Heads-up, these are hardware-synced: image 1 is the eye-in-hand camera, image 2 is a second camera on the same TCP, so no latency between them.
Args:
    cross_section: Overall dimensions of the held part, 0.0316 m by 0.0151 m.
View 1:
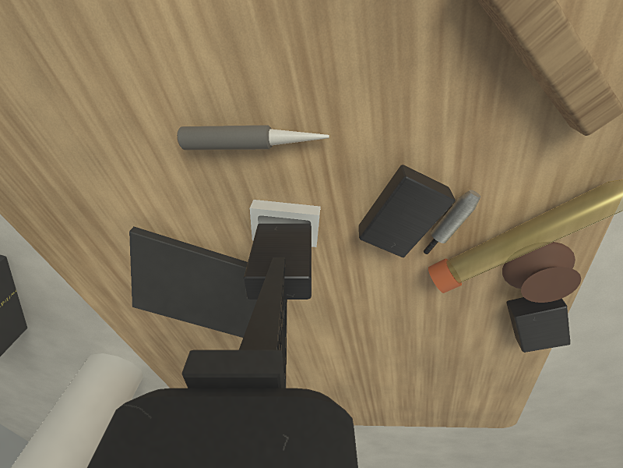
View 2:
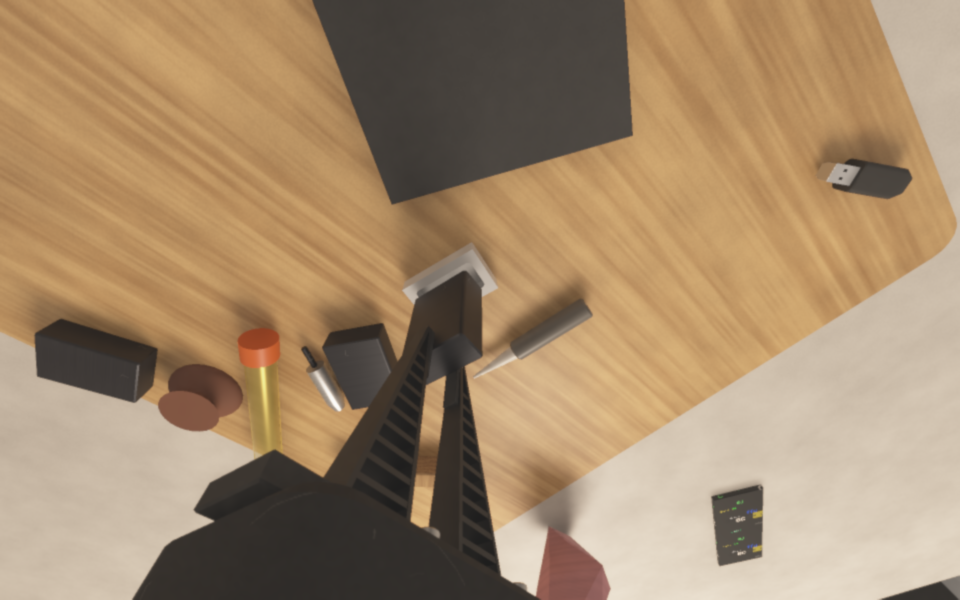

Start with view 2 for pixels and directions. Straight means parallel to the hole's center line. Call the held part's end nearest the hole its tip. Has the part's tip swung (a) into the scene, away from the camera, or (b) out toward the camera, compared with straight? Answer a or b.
b

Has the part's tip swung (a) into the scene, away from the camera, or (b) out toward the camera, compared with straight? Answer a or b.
b

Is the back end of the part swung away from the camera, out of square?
Yes

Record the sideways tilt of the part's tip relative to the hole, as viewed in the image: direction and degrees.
Right, 2°

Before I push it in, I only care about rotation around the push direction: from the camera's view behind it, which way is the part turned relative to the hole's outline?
Counterclockwise

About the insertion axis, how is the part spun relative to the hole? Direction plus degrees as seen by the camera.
CCW 4°

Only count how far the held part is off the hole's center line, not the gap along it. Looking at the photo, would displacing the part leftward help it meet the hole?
No

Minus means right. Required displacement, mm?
-1 mm
